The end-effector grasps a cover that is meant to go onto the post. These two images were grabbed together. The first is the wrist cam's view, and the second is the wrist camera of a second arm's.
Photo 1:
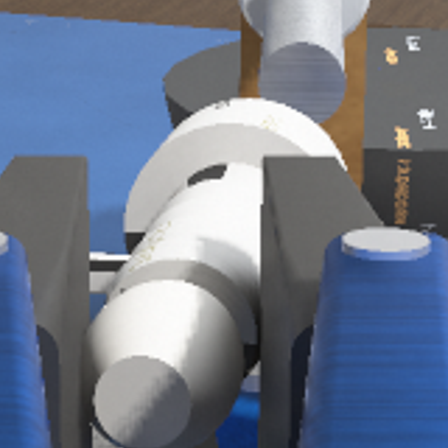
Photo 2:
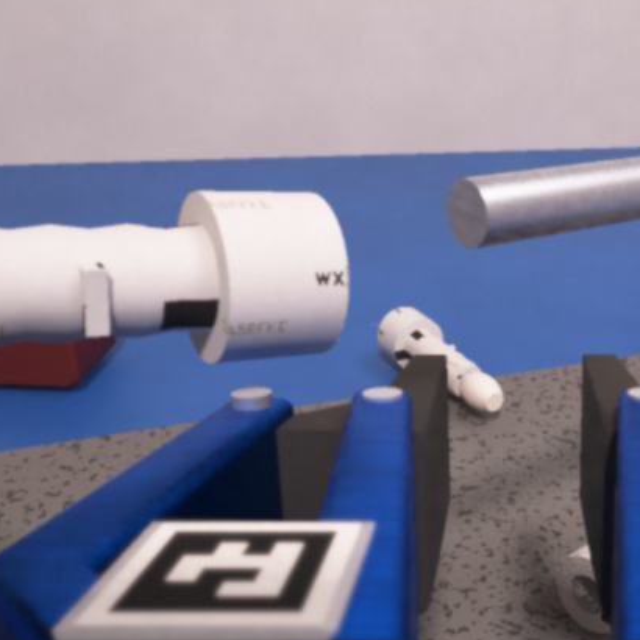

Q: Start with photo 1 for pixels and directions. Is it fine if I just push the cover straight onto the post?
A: No. Tilt the cover's rear end 5° to the right and 6° away from the viewer, pivoting on its leading end. Shift the cover 4.2 mm to the right and 6.1 mm toward the viewer. Then guide it straight on.
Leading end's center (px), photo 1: (249, 199)
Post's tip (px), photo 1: (301, 84)
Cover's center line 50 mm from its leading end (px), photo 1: (167, 354)
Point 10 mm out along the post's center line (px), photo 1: (301, 112)
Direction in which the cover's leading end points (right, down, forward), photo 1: [0.14, -0.25, 0.96]
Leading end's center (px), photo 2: (315, 274)
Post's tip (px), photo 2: (466, 214)
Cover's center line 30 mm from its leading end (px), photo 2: (25, 285)
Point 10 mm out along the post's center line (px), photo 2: (395, 224)
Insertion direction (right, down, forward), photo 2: [0.78, -0.25, 0.58]
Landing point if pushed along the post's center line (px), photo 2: (444, 251)
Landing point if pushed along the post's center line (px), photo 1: (255, 143)
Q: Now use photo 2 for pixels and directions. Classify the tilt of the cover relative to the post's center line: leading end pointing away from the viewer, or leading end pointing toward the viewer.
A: Toward
